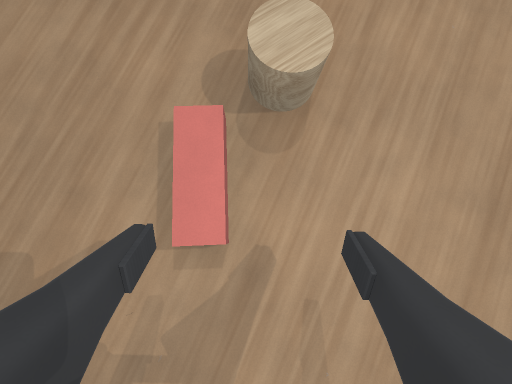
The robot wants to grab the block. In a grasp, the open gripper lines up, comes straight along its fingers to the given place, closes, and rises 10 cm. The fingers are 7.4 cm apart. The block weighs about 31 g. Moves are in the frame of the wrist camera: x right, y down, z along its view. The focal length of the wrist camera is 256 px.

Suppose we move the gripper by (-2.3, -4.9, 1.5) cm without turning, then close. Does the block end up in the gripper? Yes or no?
No

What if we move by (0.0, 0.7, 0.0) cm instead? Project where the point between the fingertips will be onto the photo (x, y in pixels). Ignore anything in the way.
(250, 257)

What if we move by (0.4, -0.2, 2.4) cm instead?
(259, 225)

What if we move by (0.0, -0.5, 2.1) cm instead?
(250, 220)

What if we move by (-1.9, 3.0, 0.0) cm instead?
(200, 315)

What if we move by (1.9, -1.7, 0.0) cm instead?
(297, 194)

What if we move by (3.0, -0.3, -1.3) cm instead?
(336, 236)

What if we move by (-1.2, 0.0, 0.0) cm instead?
(220, 238)
